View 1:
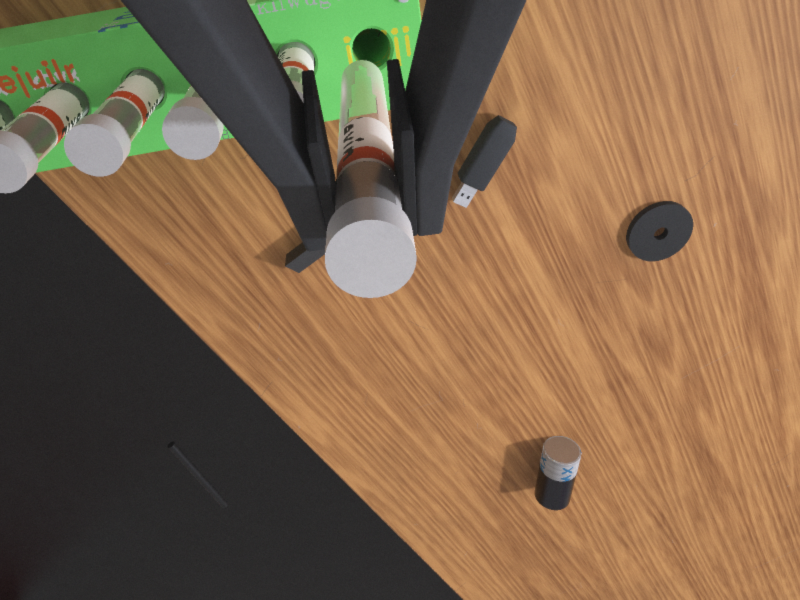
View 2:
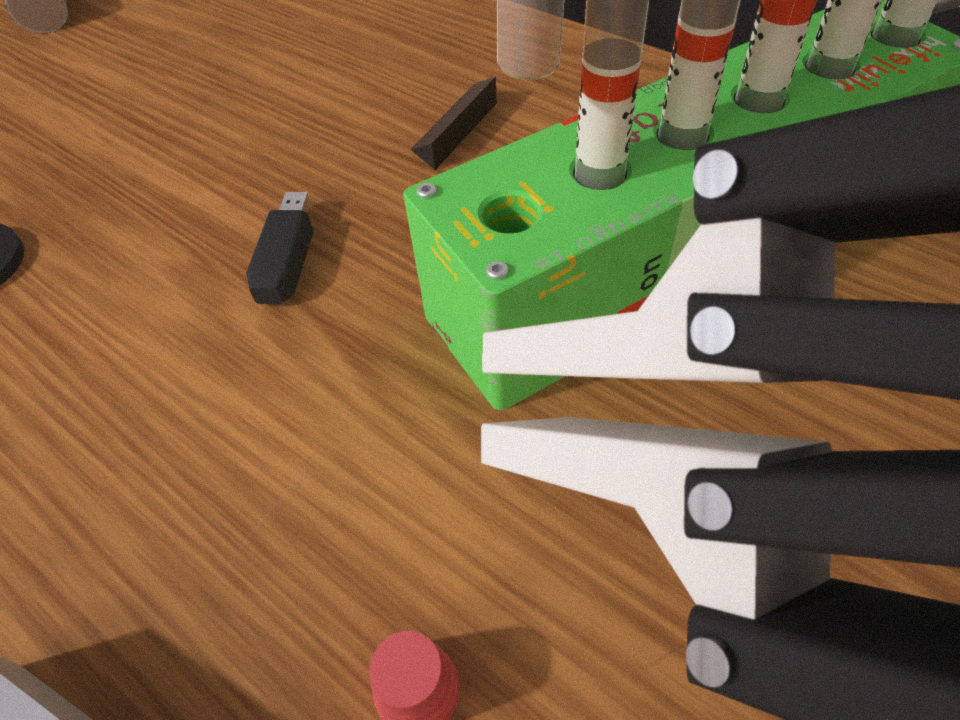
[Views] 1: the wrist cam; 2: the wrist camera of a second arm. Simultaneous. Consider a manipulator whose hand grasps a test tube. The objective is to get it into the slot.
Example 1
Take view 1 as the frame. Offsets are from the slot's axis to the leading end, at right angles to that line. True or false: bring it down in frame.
False

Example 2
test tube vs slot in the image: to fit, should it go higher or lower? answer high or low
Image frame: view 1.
high

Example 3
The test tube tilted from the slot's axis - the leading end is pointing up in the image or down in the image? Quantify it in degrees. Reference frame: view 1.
0 degrees

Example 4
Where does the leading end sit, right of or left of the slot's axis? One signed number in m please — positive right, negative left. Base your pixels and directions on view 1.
-0.0056

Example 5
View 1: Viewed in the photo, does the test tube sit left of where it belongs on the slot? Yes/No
Yes

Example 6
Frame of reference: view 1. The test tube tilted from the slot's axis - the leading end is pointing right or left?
Right

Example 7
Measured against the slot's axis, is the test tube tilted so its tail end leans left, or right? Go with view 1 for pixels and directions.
Left
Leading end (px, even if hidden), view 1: (362, 80)
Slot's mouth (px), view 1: (371, 49)
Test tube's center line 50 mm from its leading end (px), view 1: (364, 136)
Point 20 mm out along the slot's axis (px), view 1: (375, 63)
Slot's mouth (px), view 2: (509, 211)
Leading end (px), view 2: (528, 64)
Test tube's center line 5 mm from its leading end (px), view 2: (529, 42)
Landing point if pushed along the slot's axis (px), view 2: (528, 202)
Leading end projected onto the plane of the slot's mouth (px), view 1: (356, 52)

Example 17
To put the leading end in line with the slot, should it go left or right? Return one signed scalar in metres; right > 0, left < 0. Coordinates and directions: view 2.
-0.0047
